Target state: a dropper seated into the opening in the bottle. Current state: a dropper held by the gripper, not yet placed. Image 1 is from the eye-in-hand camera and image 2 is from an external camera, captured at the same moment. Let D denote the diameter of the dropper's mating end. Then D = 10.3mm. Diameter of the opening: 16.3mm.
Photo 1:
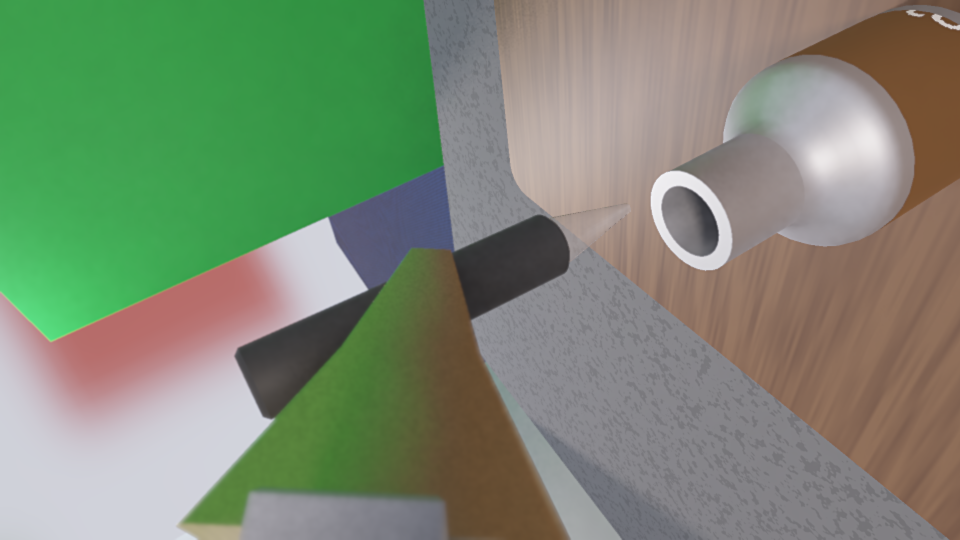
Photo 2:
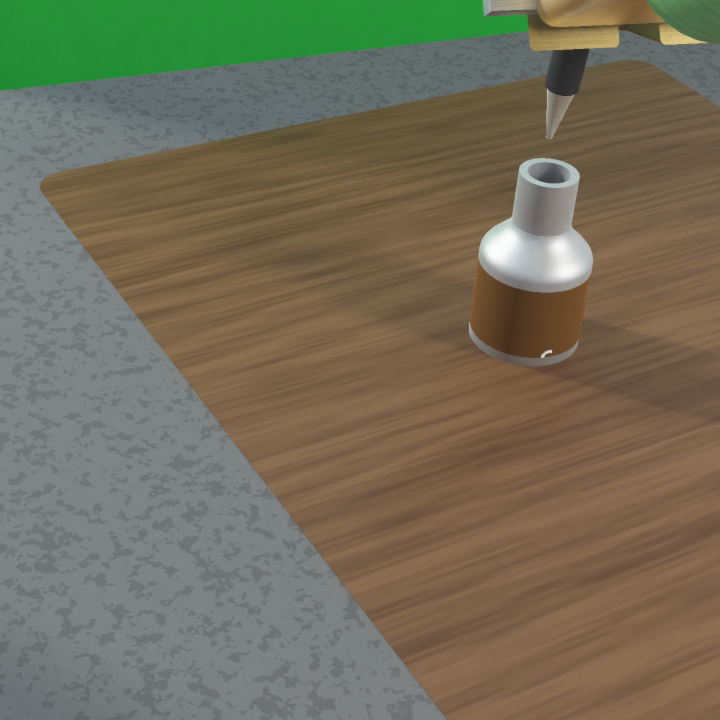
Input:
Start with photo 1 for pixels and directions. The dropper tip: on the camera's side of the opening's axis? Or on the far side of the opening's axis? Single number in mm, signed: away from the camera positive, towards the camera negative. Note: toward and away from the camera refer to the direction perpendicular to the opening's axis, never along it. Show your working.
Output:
Photo 1: tip at (627, 207), opening at (688, 221)
Photo 2: tip at (548, 137), opening at (549, 172)
Let g be the gap along the axis, d the offset away from photo 1's camera, and s the offset downward in photo 1
s ≈ -8.6 mm
In photo 1 it looks 9.1 mm out along the axis: 0.81 g + 0.59 d + 0.02 s = 9.1
In photo 2 it looks -2.2 mm across the axis (right is positive): -1.0 d = -2.2
Solving: g = 9.8 mm, d = 2.2 mm
So: 2.2
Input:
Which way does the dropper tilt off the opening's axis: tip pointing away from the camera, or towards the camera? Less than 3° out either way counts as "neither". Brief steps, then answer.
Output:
If it were straight, the dropper would be seen about 58° from end-on
It's seen about 53° from end-on
Its rear end leans 58 - 53 = 5° towards the camera, so its tip points away from the camera
So: Away
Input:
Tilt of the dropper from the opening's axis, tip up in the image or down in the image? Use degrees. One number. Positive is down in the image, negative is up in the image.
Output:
2
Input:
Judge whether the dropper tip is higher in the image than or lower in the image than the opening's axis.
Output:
Higher
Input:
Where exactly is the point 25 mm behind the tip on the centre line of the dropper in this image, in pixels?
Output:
(530, 253)
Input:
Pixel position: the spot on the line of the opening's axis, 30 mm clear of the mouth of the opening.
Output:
(574, 285)
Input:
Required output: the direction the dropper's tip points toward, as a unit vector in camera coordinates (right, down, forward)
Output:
[0.84, -0.39, 0.38]
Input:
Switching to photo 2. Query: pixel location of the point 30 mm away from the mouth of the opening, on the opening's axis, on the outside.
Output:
(561, 99)
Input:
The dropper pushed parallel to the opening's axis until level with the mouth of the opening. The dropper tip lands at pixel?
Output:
(545, 161)
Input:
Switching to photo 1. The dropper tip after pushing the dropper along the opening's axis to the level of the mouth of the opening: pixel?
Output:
(663, 189)
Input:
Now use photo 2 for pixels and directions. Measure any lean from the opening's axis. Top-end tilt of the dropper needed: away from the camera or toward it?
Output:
The top end needs tilting 2° toward the camera.
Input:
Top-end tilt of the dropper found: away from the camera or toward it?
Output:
The top end is tilted 2° away from the camera.
